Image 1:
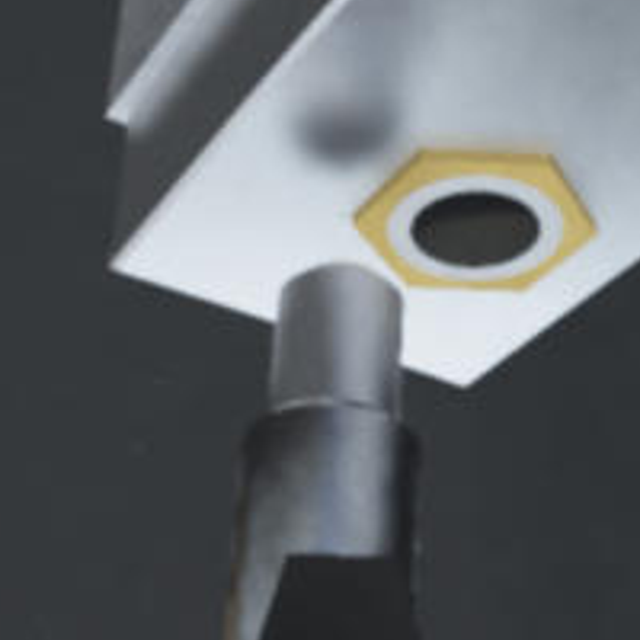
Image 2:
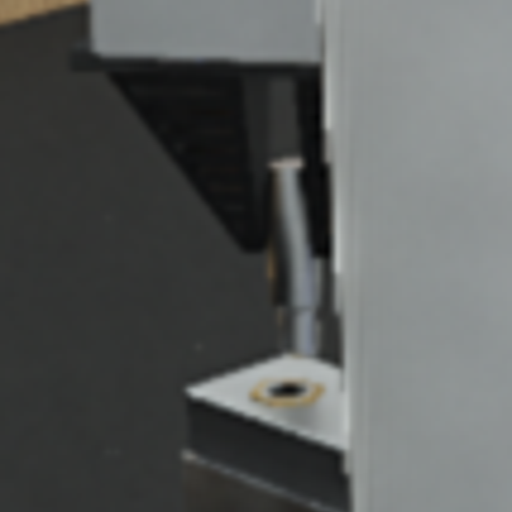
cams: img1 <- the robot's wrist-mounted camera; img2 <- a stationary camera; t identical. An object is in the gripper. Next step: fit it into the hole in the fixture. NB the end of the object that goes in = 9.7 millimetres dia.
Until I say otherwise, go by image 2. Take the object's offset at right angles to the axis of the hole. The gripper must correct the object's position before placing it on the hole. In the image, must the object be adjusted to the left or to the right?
To the left

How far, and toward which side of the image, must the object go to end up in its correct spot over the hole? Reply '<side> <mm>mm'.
left 3.7mm

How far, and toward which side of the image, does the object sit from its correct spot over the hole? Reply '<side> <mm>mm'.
right 3.7mm

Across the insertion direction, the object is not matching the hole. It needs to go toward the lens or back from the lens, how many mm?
Toward the lens, 9.8 mm.

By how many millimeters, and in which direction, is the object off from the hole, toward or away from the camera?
9.8 mm away from the camera

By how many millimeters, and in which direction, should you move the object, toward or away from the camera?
9.8 mm toward the camera

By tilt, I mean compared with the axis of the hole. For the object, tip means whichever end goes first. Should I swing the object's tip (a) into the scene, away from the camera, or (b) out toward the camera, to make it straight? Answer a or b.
a
